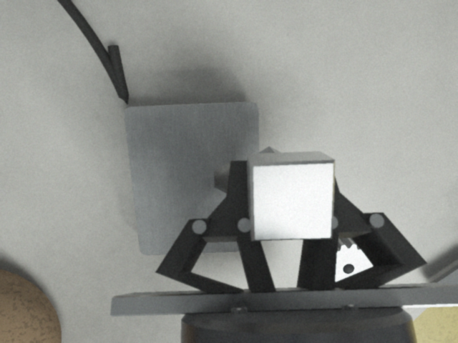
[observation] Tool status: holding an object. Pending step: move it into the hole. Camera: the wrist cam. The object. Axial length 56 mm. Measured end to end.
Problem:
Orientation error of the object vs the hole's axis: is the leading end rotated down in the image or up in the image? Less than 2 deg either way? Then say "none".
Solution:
none

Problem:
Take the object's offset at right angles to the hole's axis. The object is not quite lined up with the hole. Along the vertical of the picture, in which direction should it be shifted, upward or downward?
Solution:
Downward

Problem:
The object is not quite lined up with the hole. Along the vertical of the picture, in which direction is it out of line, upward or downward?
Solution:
Upward
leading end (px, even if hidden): [269, 164]
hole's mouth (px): [228, 179]
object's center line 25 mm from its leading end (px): [277, 177]
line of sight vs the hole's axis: 15 deg
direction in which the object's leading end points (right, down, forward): [0.00, -0.23, 0.97]
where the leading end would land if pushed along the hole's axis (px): [260, 149]
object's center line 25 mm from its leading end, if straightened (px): [277, 177]
